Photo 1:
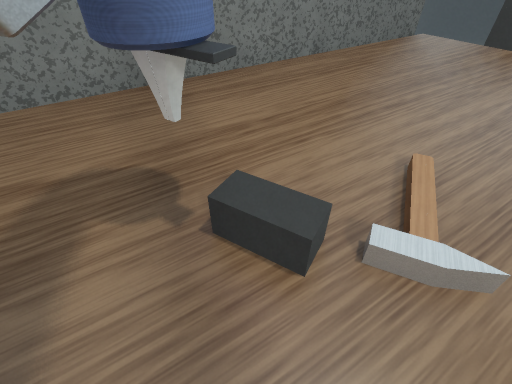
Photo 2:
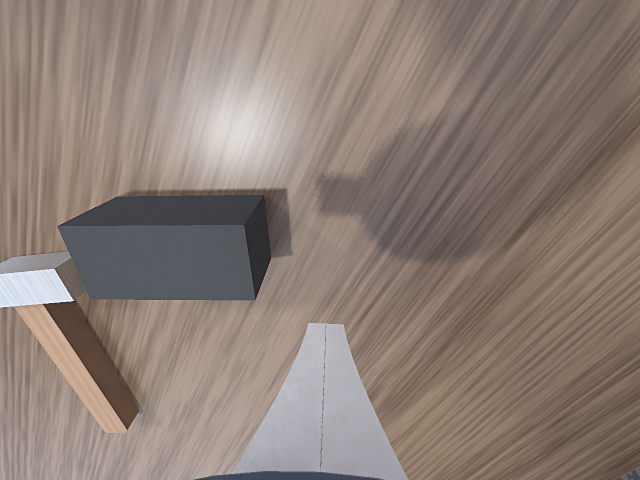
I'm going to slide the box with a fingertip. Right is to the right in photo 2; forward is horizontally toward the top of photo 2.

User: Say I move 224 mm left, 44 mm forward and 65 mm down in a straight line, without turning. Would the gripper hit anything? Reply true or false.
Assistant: false
